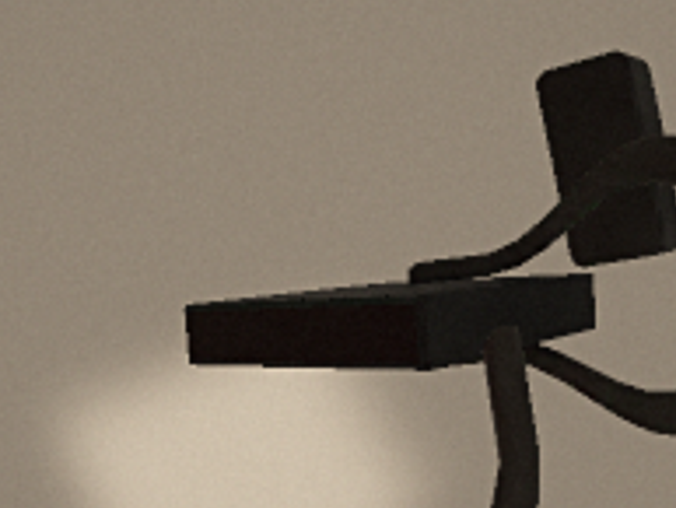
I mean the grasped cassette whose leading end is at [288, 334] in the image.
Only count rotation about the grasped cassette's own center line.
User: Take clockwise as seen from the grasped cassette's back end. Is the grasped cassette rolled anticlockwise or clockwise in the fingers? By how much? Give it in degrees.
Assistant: Anticlockwise, 4°
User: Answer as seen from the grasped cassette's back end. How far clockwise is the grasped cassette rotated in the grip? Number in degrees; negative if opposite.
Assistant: -4
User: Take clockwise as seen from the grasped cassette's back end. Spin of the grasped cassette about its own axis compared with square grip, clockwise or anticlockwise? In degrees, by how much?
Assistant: Anticlockwise, 4°
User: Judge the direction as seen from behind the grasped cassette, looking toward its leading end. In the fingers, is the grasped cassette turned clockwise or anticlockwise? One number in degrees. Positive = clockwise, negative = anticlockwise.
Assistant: -4
